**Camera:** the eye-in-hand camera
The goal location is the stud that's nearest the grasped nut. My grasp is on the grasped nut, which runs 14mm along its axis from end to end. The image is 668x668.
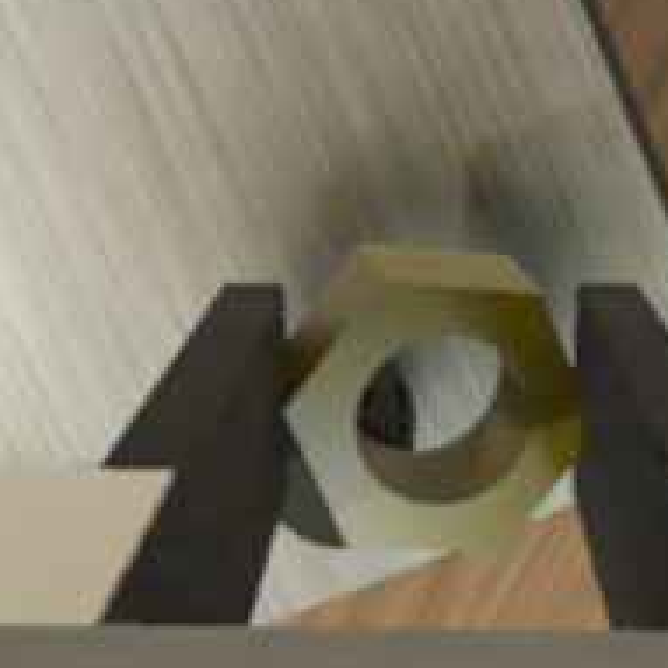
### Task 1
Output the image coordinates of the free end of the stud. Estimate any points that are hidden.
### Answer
(336, 479)
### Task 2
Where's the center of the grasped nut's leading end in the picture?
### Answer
(416, 373)
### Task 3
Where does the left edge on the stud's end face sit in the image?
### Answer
(267, 470)
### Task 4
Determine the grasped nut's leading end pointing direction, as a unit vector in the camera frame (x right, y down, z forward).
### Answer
[-0.15, -0.28, 0.95]
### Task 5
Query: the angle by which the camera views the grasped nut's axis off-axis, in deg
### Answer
22°
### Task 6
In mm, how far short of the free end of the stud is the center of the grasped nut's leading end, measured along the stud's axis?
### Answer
4.5 mm
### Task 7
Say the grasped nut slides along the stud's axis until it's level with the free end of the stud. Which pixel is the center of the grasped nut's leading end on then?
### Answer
(417, 362)
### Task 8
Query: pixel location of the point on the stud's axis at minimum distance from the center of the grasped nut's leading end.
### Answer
(334, 492)
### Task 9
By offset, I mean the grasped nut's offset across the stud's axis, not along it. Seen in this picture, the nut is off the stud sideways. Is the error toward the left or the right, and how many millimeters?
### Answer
Toward the right, 6.8 mm
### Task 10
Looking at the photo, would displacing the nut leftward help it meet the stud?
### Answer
Yes
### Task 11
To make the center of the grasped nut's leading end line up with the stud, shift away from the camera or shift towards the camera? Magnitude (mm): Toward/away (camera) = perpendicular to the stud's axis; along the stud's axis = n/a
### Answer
away, 13.3 mm
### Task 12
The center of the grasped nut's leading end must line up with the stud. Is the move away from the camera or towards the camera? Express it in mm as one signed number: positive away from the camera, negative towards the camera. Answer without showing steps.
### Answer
13.3
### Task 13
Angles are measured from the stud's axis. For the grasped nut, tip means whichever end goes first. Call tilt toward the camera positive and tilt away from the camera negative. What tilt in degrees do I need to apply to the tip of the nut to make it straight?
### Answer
-4°
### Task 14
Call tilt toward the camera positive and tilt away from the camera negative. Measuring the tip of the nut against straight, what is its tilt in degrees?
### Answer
+4°
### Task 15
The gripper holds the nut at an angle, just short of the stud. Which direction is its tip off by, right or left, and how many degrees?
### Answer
Left, 12 degrees
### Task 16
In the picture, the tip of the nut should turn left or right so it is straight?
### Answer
right
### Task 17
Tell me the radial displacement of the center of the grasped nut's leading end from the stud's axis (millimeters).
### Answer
14.9 mm
